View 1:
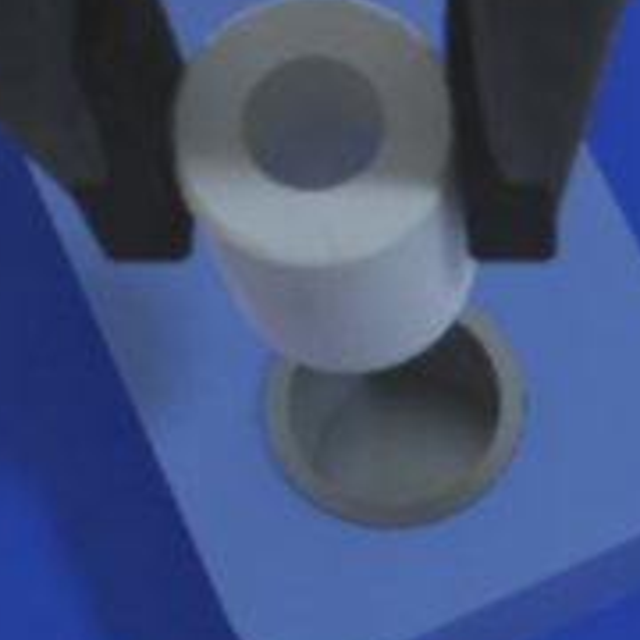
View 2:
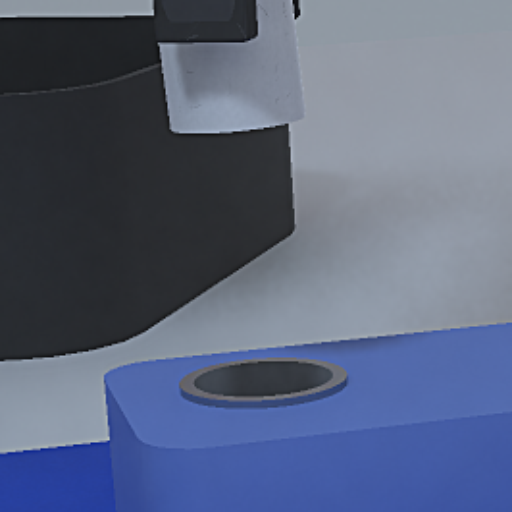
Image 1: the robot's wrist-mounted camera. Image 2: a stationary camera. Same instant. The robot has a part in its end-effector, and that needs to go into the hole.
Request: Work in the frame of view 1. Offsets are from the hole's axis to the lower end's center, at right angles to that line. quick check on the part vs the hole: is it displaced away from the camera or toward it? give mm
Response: toward the camera, 1 mm
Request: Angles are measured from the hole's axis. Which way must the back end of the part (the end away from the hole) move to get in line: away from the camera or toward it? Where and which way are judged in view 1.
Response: Away from the camera
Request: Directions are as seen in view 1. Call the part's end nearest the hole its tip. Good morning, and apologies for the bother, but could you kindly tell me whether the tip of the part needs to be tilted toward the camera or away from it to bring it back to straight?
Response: Toward
